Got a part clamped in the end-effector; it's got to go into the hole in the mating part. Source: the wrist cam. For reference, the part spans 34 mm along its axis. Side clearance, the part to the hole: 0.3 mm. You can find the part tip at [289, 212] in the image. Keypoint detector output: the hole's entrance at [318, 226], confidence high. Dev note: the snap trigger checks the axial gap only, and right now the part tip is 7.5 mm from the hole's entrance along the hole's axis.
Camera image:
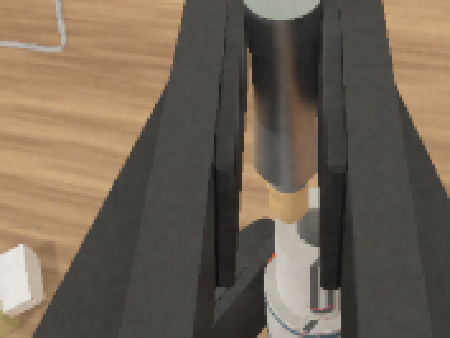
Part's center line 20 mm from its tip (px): [285, 91]
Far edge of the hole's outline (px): [317, 207]
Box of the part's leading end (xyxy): [276, 200, 302, 223]
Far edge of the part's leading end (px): [289, 200]
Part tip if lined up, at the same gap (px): [317, 186]
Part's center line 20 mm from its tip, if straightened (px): [285, 91]
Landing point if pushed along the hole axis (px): [290, 252]
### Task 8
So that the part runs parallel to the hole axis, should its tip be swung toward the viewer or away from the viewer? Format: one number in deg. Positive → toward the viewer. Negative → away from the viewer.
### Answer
0
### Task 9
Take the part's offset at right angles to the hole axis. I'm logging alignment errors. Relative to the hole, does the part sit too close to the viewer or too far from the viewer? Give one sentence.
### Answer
It sits too close to the viewer.
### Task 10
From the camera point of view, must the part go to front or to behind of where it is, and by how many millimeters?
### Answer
To behind, 3.2 mm
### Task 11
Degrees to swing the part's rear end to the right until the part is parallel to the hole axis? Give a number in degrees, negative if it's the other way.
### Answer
0
